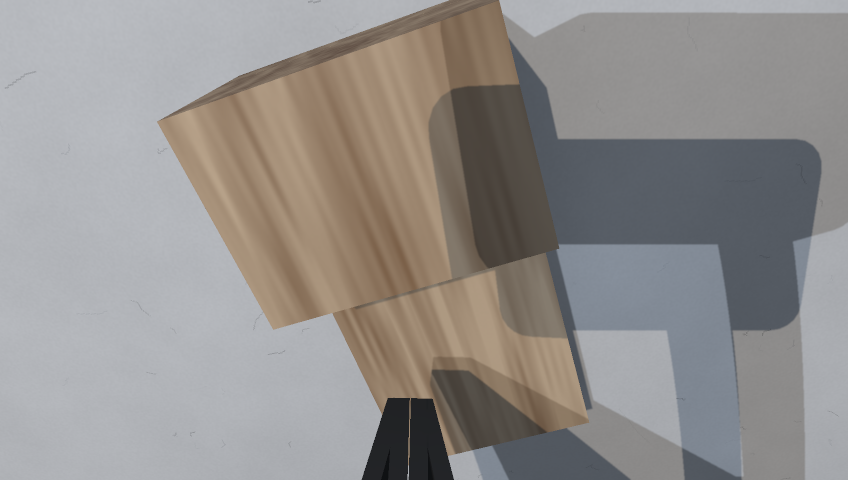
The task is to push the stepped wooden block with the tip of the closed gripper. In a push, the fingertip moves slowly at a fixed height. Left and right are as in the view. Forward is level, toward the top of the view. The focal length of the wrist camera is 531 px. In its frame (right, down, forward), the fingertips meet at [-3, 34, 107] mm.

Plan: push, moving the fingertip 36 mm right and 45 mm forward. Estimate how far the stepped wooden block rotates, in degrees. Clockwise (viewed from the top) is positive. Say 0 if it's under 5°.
0

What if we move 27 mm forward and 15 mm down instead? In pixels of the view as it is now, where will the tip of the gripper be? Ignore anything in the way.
[409, 252]

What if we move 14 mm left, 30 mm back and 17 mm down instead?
[356, 447]

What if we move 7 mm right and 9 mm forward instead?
[446, 371]

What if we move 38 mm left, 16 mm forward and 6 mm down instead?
[219, 324]
